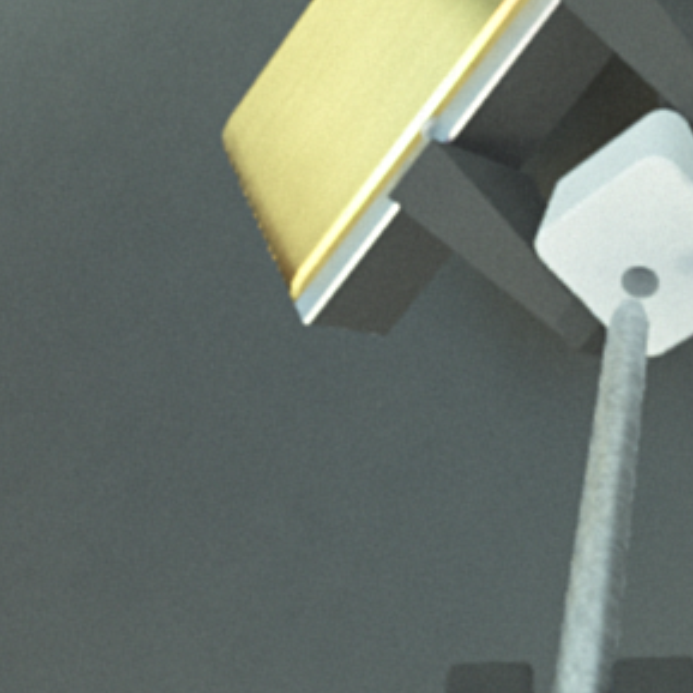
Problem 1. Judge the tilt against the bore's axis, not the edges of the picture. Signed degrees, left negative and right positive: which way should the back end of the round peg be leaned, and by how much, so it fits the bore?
-2.4°
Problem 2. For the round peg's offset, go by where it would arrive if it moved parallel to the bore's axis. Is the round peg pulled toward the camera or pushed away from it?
pulled
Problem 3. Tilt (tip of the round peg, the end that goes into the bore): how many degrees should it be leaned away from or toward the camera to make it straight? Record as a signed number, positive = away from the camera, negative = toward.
2.3°
